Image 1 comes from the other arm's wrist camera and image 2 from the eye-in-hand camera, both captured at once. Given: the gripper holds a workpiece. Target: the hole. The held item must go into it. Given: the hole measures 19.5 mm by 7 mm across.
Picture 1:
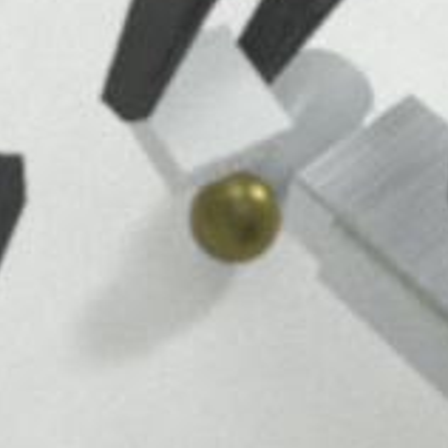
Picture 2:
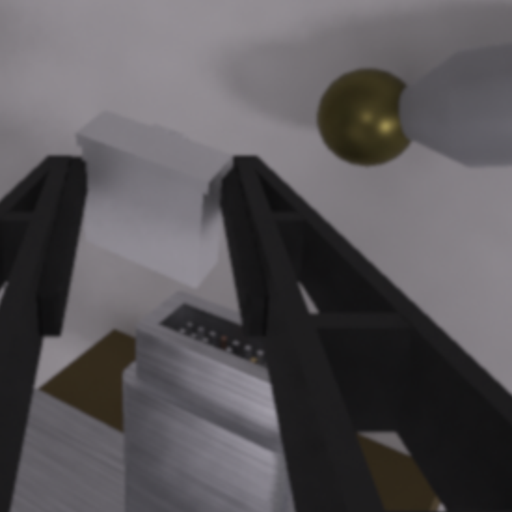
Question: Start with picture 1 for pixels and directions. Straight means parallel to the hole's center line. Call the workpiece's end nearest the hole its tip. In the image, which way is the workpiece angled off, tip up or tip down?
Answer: Tip down

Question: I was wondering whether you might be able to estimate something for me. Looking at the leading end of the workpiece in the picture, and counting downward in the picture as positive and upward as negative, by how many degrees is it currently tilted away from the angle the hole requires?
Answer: +13°

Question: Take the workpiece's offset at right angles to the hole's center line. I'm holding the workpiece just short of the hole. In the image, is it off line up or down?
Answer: down

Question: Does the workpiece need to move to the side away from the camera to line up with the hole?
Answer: Yes

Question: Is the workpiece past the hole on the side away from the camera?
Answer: No
